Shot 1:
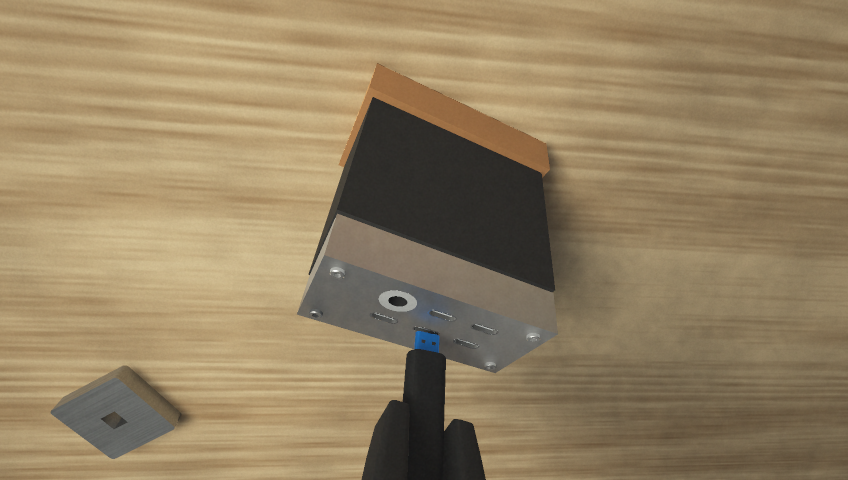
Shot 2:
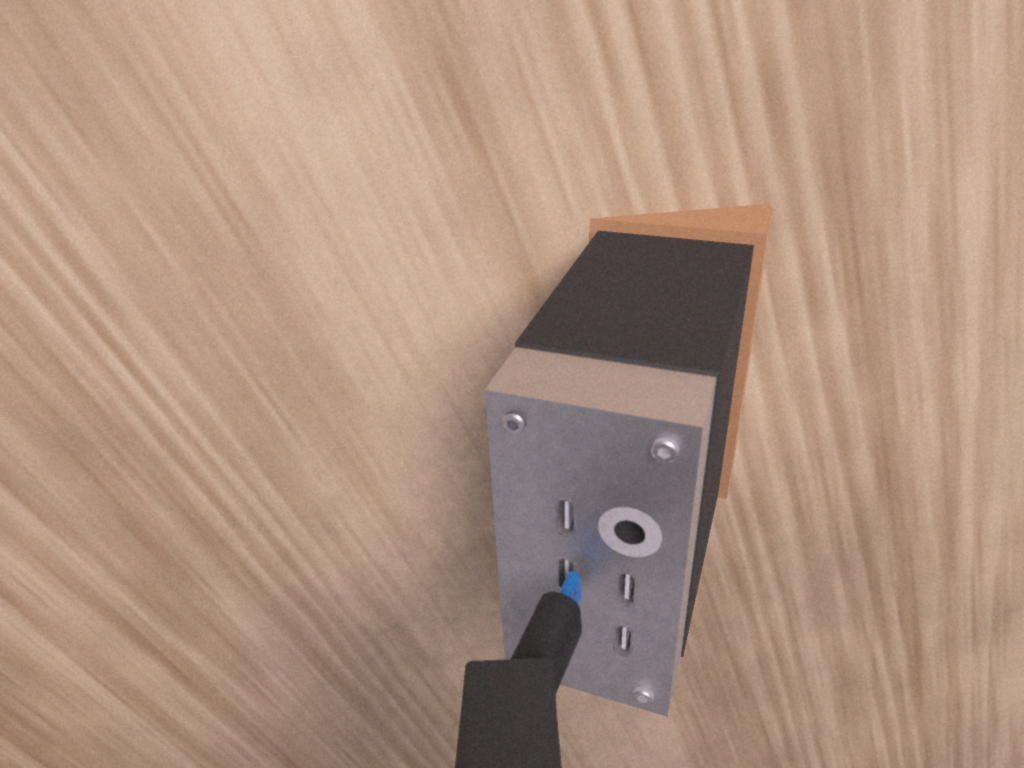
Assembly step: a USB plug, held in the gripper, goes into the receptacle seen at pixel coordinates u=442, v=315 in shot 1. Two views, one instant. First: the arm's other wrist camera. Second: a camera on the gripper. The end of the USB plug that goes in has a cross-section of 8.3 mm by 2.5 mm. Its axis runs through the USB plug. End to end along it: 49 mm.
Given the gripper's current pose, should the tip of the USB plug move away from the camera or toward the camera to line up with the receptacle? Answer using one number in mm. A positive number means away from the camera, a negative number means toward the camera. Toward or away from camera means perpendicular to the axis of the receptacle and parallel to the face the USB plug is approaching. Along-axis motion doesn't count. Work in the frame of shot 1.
-8.6
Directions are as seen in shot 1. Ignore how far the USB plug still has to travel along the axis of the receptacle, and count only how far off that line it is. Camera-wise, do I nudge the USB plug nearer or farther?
nearer
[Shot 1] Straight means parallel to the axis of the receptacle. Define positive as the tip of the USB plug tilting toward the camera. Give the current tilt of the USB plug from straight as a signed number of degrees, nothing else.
5
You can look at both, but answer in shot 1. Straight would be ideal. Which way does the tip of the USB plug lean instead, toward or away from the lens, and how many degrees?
Toward the lens, 5°
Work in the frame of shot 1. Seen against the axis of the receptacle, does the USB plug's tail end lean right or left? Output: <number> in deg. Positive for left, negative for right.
-2
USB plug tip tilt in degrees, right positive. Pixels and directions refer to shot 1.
-2
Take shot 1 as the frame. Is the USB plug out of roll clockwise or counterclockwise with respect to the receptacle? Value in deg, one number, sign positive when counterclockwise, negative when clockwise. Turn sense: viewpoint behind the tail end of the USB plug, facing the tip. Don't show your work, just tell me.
2
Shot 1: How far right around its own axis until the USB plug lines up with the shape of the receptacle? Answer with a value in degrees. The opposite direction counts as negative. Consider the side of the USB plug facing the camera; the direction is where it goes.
2
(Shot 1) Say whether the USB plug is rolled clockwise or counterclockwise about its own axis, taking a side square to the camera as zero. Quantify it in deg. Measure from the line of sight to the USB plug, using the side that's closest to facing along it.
Clockwise, 21 deg
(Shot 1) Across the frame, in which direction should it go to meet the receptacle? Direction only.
right
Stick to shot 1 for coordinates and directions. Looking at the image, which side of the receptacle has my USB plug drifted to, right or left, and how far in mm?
Left, 4.2 mm
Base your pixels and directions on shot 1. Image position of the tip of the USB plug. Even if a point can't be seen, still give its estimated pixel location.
(427, 334)
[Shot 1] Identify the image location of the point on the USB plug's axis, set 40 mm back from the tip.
(419, 472)
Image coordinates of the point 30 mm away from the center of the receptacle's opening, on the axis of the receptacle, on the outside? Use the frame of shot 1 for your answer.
(434, 413)
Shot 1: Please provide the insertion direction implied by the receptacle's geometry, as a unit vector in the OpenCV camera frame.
[0.10, -0.76, 0.64]
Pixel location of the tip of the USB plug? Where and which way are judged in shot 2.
(575, 584)
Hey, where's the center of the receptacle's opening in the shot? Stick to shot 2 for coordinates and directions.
(626, 589)
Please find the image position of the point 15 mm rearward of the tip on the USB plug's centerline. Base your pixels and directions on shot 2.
(546, 647)
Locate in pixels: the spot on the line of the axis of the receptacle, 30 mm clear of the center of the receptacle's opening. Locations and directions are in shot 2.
(583, 725)
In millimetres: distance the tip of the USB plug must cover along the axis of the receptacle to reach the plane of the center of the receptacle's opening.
2.3 mm
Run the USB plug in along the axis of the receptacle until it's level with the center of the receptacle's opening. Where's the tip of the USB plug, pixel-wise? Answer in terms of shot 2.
(578, 576)
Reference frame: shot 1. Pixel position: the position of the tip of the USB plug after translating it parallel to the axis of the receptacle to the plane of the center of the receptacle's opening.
(428, 327)
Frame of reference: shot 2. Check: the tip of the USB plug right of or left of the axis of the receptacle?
Left
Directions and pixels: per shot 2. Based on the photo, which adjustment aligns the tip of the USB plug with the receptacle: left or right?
Right
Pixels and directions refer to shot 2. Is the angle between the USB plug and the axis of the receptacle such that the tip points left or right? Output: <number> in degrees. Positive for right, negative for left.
3
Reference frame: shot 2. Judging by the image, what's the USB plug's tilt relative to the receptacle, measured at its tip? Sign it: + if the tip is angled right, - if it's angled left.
3°
